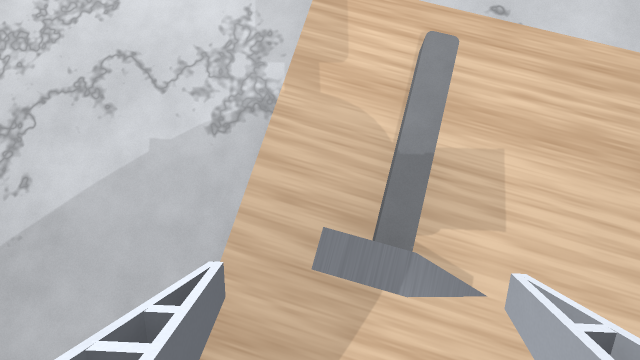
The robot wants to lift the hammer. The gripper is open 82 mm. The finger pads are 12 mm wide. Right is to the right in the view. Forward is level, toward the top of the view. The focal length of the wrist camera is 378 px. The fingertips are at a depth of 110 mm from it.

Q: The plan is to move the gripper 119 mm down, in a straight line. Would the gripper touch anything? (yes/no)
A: yes
